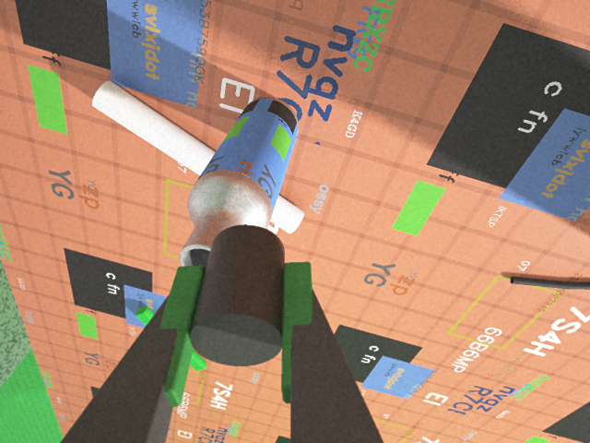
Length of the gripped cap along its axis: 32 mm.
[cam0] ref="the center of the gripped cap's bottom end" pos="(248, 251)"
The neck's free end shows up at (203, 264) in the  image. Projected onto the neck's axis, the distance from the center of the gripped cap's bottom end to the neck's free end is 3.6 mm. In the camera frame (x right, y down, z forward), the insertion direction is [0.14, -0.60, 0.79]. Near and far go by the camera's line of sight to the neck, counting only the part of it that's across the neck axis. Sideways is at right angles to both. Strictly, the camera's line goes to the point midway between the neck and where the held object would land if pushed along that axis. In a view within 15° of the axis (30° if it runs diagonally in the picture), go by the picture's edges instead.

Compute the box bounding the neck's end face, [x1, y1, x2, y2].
[178, 245, 228, 282]

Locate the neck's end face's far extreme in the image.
(197, 280)

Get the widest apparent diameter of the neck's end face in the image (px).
52

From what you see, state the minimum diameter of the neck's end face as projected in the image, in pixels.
34

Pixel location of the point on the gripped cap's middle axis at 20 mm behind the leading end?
(241, 303)

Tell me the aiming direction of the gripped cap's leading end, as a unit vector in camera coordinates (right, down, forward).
[-0.01, -0.64, 0.77]

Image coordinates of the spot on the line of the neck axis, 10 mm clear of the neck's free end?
(193, 285)

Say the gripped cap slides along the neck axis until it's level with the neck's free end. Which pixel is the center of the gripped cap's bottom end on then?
(251, 244)

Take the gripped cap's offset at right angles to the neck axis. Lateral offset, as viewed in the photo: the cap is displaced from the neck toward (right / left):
Right

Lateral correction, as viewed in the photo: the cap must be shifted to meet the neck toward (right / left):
Left

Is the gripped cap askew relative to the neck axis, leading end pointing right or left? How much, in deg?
9 degrees left

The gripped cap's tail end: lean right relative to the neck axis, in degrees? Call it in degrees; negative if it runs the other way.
+9

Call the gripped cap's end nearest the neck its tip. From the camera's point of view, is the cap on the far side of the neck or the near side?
The near side

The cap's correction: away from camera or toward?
Away from the camera.
